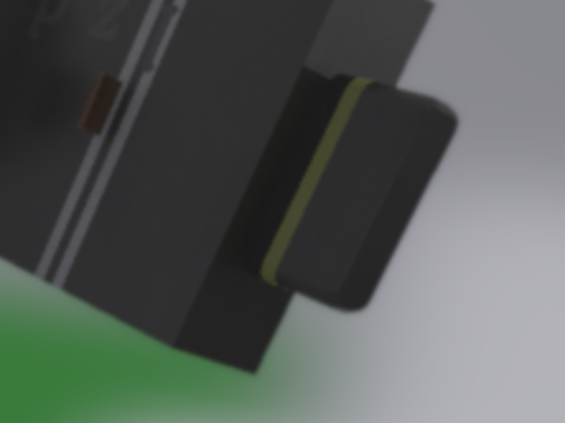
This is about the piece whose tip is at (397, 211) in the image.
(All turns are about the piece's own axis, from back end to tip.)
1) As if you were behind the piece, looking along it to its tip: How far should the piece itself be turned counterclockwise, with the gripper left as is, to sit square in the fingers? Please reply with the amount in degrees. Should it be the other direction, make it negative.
-5
